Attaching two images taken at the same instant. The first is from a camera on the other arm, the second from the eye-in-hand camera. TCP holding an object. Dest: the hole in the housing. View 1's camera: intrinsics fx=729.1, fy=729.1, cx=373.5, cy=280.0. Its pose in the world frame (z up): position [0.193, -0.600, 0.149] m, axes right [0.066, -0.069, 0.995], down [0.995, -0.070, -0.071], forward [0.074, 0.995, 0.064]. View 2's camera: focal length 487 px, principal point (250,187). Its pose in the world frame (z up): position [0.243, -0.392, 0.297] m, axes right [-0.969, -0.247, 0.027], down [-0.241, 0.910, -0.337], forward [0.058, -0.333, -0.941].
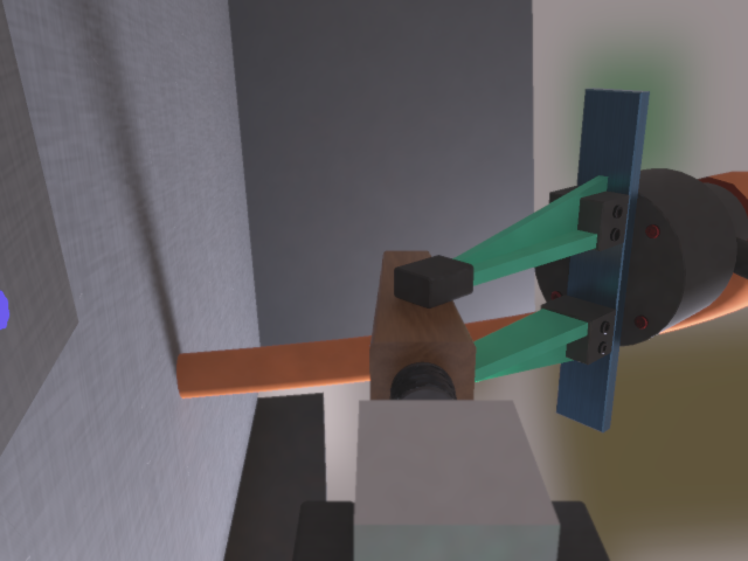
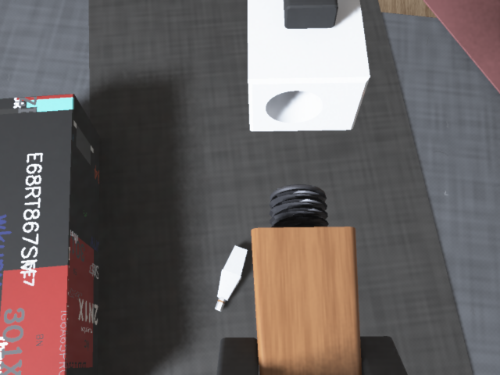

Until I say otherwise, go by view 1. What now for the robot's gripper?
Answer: It's lined up and straight, so guide it straight in.
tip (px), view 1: (425,418)
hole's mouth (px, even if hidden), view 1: (436,493)
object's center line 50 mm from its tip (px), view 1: (414,332)
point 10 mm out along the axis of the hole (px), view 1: (432,463)
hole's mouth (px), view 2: (294,107)
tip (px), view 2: (297,195)
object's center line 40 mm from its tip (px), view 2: (305,345)
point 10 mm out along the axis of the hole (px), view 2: (295,136)
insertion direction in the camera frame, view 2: [-0.01, -0.91, 0.41]
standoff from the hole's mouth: 29 mm
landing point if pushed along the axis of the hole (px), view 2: (293,107)
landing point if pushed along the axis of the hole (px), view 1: (436,494)
